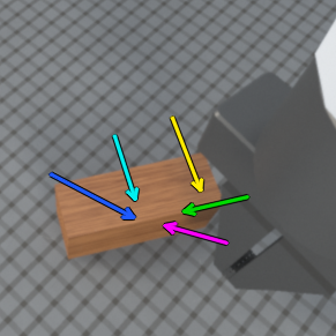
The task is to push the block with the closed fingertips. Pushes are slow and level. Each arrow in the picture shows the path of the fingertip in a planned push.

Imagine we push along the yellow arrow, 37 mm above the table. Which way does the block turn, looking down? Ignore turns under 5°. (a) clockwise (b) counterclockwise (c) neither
a

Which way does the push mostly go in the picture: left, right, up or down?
down

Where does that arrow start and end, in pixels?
From (172, 117) to (200, 190)
